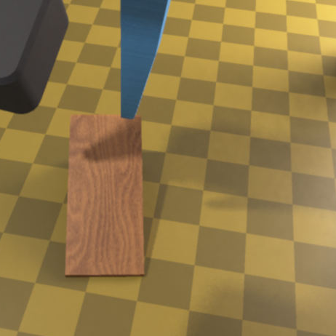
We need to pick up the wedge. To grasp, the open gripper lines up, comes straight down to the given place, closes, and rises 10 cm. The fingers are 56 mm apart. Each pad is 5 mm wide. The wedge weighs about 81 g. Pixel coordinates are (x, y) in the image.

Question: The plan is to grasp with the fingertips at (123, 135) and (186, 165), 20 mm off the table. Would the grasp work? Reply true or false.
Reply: false
